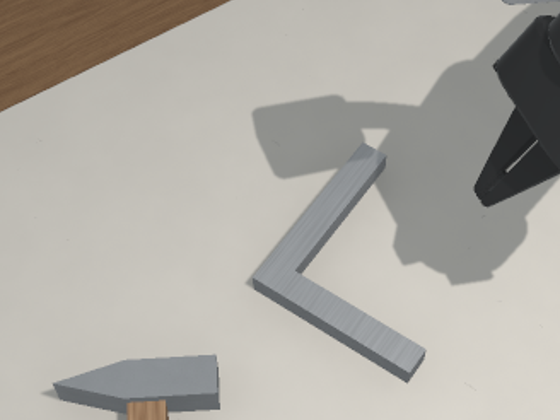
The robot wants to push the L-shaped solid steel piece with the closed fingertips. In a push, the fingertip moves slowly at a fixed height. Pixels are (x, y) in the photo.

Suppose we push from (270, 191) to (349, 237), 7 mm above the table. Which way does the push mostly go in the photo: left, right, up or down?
right

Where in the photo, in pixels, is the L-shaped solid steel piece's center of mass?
(333, 264)

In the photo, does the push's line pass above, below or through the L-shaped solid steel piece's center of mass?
Above it

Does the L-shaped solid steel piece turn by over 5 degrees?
Yes.
